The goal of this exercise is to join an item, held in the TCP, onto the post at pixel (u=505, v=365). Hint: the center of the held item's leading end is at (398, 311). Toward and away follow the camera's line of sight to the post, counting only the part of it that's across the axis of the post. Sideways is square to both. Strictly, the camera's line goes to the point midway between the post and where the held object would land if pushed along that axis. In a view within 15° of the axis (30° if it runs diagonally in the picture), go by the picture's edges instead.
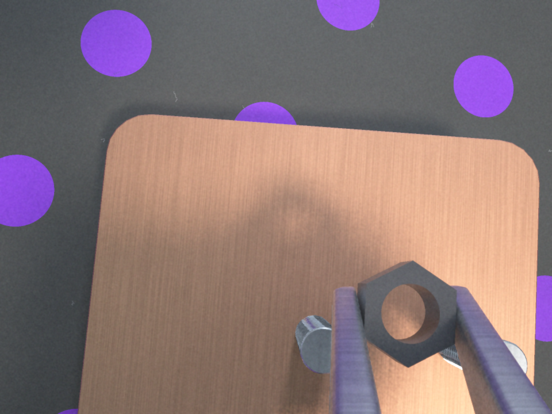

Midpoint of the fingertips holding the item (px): (398, 293)
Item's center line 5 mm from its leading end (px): (405, 312)
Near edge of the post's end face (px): (483, 356)
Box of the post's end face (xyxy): [482, 341, 528, 388]
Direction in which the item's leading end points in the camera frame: [-0.05, 0.13, 0.99]
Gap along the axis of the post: 13.1 mm
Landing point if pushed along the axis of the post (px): (385, 307)
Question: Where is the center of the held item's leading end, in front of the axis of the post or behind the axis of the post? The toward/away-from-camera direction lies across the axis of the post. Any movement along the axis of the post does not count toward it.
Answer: In front
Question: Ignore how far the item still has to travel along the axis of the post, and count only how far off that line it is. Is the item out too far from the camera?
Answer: No
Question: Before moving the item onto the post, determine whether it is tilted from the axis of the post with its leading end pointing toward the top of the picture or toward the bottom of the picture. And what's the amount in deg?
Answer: Down, 2°
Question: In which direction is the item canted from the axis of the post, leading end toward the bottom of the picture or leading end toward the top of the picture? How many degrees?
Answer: Down, 2°
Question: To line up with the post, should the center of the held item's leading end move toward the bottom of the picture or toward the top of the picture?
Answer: Down
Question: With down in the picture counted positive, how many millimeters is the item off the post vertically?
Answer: -2.5 mm
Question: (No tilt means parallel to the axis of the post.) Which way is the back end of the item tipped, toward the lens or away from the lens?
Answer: Away from the lens
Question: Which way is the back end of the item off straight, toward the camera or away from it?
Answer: Away from the camera, by 3°.
